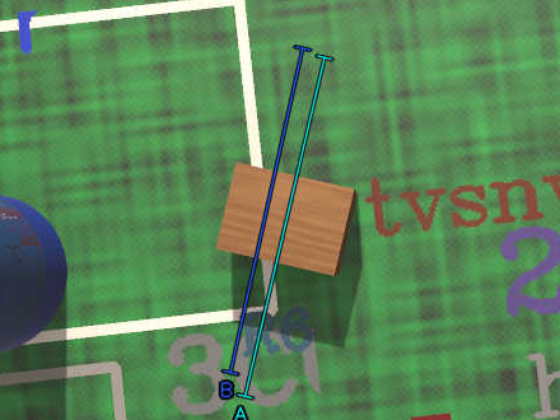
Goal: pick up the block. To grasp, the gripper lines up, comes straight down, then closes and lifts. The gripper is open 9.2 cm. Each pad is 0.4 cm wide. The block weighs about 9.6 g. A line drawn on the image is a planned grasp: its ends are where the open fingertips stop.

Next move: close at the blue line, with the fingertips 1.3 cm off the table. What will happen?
It's held firmly, and lifts cleanly.
